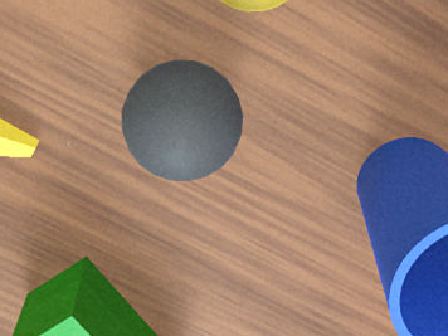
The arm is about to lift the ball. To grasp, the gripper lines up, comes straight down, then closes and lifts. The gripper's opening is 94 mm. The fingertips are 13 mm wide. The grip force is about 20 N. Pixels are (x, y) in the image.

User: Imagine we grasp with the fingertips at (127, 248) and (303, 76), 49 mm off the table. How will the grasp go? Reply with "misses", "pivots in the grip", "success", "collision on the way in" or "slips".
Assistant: misses
